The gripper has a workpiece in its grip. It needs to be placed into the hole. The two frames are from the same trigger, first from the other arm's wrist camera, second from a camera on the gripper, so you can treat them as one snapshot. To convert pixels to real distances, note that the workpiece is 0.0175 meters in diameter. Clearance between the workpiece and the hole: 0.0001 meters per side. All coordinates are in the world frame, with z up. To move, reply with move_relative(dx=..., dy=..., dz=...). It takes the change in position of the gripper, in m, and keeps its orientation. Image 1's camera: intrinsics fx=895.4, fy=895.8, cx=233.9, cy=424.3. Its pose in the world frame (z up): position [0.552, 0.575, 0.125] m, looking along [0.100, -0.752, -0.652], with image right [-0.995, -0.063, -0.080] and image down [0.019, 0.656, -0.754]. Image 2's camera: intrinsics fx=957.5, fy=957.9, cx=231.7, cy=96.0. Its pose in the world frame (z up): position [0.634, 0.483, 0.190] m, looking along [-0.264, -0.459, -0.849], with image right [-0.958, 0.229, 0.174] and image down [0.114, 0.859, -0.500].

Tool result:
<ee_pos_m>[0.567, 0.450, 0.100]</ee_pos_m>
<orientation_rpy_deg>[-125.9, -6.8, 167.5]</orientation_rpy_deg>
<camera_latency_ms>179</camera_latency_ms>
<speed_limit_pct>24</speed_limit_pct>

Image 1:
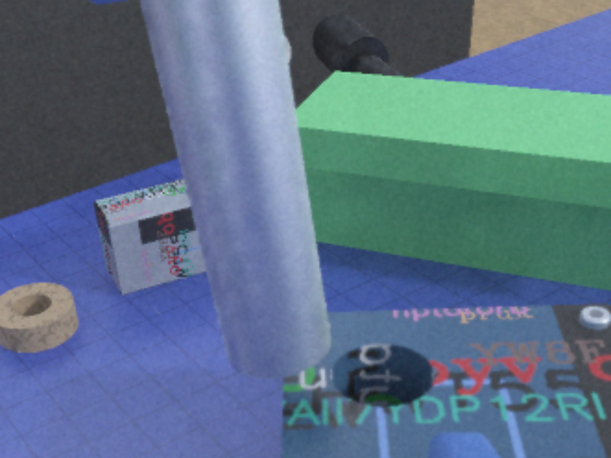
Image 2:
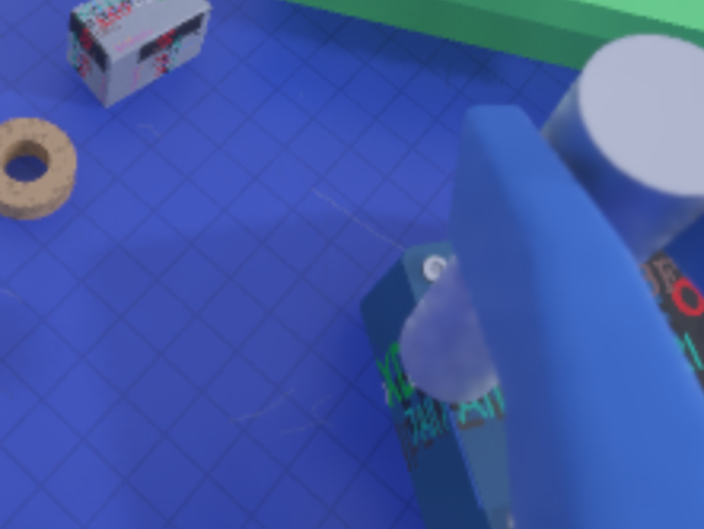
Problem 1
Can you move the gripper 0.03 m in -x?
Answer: move_relative(dx=-0.030, dy=0.000, dz=0.000)
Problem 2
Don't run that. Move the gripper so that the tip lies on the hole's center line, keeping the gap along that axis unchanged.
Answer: move_relative(dx=-0.018, dy=-0.002, dz=0.000)
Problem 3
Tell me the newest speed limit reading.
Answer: 24%
